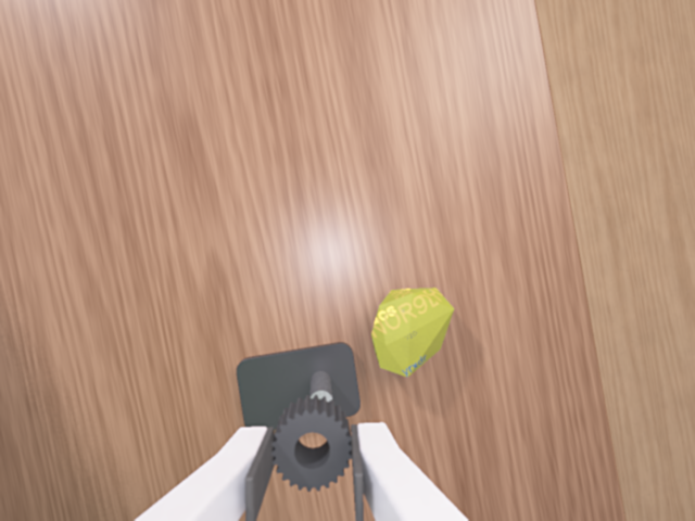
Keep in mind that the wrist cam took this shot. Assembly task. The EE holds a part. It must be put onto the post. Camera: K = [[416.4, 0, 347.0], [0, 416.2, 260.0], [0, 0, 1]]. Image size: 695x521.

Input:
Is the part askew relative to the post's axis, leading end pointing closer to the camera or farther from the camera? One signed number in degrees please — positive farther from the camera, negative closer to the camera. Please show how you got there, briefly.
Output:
If it were straight, the part would be seen about 23° from end-on
It's seen about 21° from end-on
Its tail end leans 23 - 21 = 2° closer to the camera, so its leading end points farther from the camera
Answer: 2
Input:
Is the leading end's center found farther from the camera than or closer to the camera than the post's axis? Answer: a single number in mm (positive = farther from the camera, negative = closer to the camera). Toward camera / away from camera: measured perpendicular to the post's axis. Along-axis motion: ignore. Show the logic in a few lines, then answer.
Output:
Leading end at (313, 431), post at (321, 402)
Gap along the axis ≈ 43.0 mm
Pushed straight on, it lands at (314, 391)
Its miss has a component of 10.5 px closer to the camera
Scale that way ≈ 2.16 px/mm
Offset = 10.5 / 2.16 = 4.9 mm
Answer: -4.9
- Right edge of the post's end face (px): (332, 401)
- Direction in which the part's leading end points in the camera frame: [-0.06, 0.01, 1.00]
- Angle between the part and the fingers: 2°
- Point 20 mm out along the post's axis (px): (321, 419)
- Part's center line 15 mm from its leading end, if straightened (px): (312, 451)
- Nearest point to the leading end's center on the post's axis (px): (321, 444)
